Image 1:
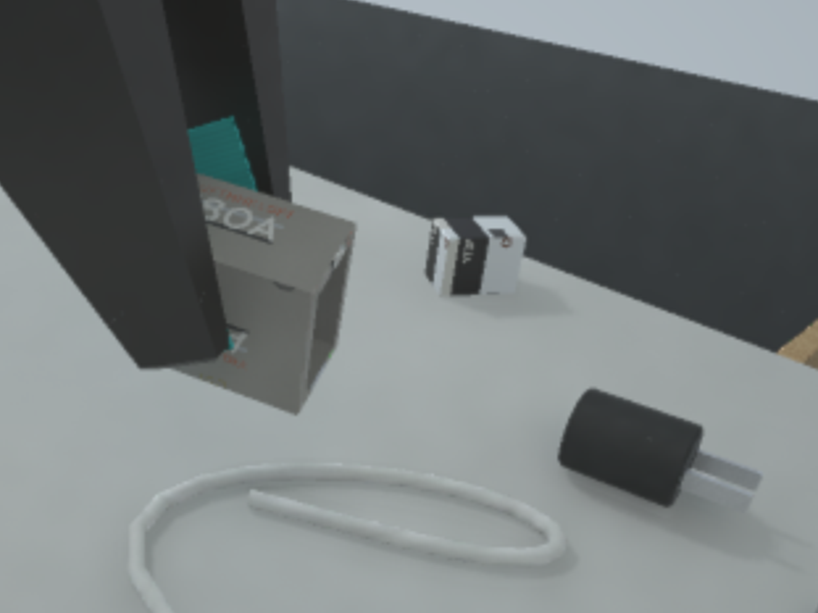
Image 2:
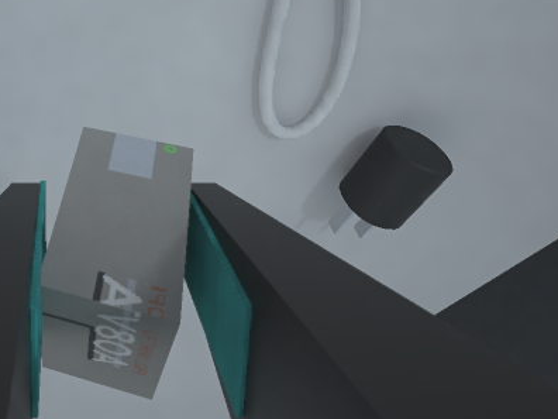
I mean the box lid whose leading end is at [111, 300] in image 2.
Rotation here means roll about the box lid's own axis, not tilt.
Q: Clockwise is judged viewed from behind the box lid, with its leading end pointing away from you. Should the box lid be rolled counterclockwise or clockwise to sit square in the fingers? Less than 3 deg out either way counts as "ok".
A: Counterclockwise
